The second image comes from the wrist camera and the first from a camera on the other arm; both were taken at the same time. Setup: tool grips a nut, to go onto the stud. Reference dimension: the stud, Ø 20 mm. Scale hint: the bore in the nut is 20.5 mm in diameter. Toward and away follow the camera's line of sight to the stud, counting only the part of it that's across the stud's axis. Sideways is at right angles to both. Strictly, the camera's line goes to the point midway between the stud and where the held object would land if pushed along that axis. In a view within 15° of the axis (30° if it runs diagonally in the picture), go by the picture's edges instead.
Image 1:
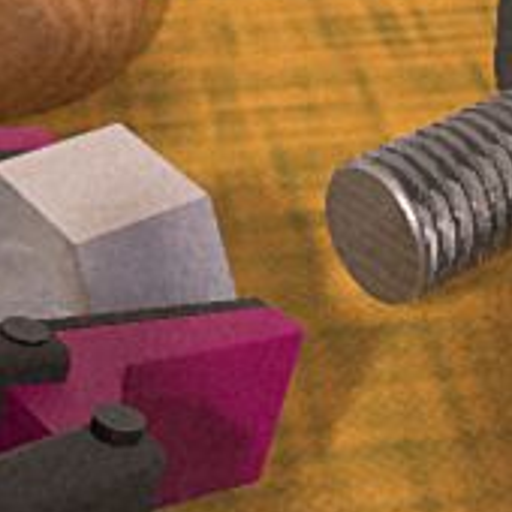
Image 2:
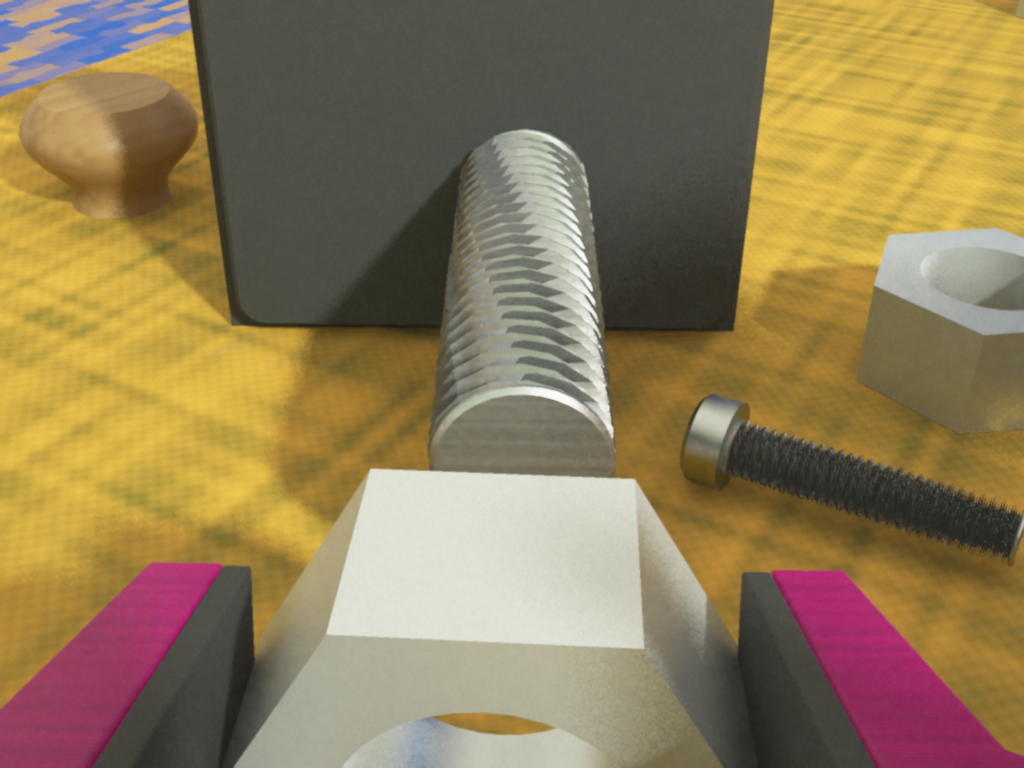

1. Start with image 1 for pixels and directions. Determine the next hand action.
Tilt the nut's tail end 3° down in the image, pivoting on its leading end. Move the nut 6 mm down in the image and 3 mm away from the camera. Then slide it straight on.
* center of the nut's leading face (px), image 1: [162, 276]
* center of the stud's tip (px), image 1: [370, 235]
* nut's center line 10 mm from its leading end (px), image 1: [88, 306]
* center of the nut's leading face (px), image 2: [501, 641]
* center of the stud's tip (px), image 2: [522, 468]
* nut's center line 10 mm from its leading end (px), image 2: [492, 741]
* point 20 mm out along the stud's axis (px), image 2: [522, 604]
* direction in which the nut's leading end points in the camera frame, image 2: [0.05, -0.52, 0.85]
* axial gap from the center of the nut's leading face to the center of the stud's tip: 32 mm
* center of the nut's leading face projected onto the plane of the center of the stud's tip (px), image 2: [506, 412]
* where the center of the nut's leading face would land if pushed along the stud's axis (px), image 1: [363, 183]

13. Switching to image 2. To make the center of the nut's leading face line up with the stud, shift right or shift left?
right

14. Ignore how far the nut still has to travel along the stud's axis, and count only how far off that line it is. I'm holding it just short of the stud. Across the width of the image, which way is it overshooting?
To the left.
